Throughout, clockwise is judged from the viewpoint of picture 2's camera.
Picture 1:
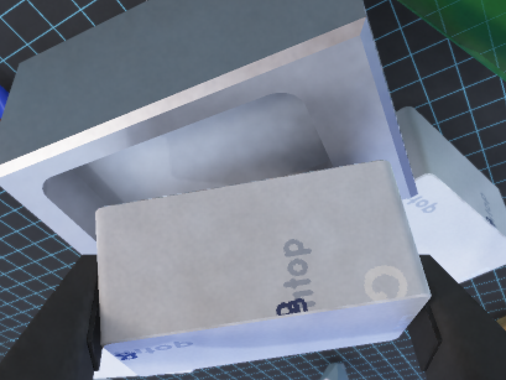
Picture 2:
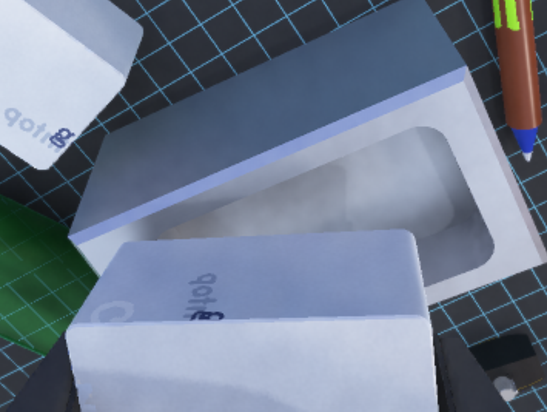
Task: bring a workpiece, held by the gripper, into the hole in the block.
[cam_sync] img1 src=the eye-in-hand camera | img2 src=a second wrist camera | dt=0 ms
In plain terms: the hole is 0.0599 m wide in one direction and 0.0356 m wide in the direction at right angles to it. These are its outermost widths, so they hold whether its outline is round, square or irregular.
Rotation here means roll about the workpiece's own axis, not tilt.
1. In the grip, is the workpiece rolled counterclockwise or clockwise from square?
Counterclockwise
